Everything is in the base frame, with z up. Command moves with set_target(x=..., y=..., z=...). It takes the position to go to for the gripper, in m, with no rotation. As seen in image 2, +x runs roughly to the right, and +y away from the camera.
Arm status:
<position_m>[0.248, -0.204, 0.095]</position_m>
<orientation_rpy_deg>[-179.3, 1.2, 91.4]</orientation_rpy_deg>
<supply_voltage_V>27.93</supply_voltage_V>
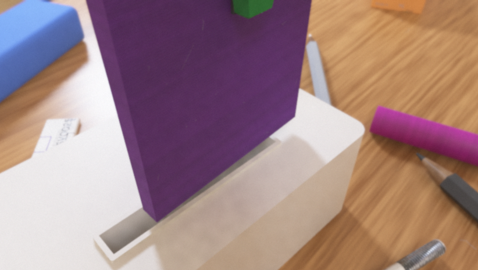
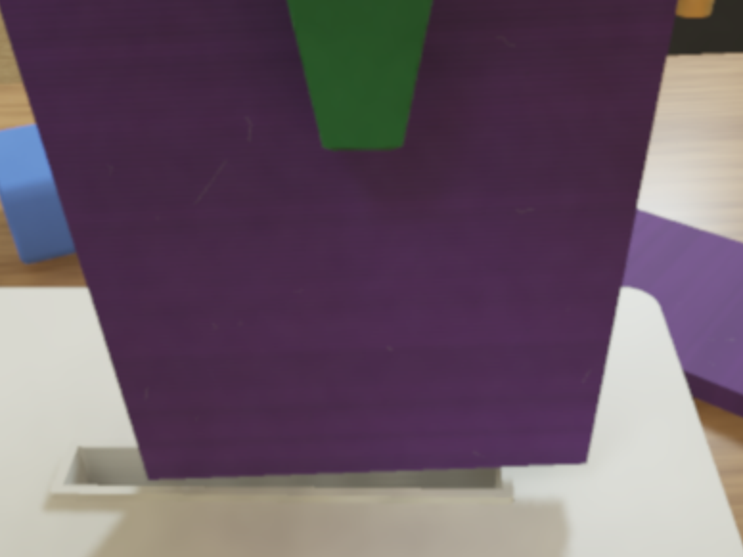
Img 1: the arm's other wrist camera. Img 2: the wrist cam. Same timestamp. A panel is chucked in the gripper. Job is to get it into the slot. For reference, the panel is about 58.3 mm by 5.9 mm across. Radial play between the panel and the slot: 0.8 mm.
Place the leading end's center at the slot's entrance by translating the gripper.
set_target(x=0.236, y=-0.203, z=0.092)

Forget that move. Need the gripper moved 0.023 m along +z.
set_target(x=0.248, y=-0.204, z=0.118)
